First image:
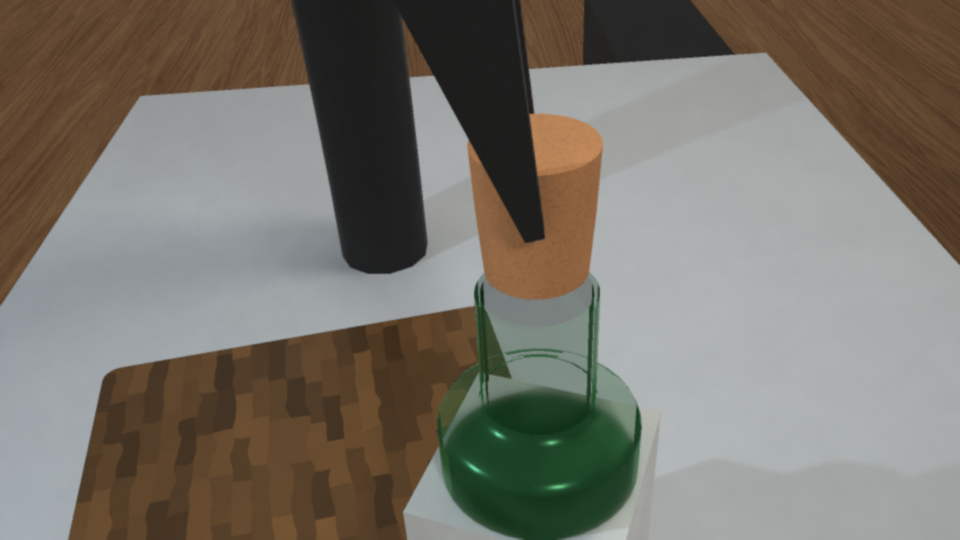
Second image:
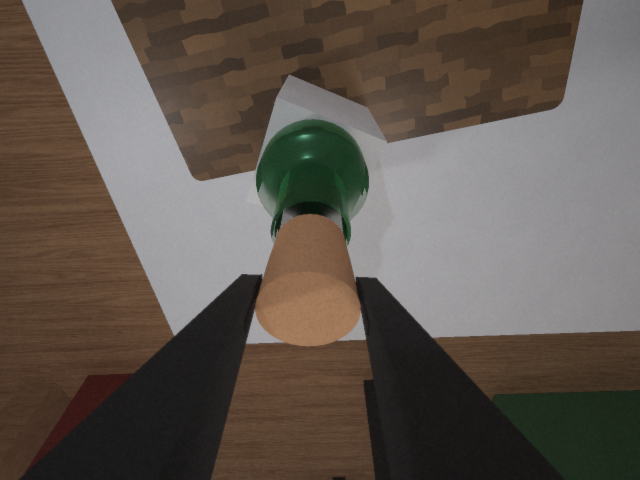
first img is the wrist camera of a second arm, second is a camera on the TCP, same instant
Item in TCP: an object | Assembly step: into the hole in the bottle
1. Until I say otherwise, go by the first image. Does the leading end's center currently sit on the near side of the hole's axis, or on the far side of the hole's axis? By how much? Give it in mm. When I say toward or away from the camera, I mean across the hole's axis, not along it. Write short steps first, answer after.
The first image: leading end at (536, 267), hole at (536, 290)
The second image: leading end at (310, 244), hole at (311, 233)
Let g be the gap along the axis, d the offset away from the first image's camera, and s the offset to the right in the first image
s ≈ 0.0 mm
In the first image it looks 6.7 mm out along the axis: 0.8 g + 0.6 d = 6.7
In the second image it looks 0.0 mm across the axis (right is positive): 1.0 d - 0.01 s = 0.0
Solving: g = 8.4 mm, d = 0.0 mm
=> 0.0 mm
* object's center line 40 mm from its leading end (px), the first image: (534, 143)
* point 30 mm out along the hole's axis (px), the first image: (535, 203)
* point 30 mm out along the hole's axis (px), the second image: (309, 276)
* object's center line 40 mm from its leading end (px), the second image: (308, 312)
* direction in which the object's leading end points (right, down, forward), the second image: [0.00, -0.56, 0.83]
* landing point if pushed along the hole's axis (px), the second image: (310, 233)
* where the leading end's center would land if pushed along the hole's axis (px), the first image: (536, 290)
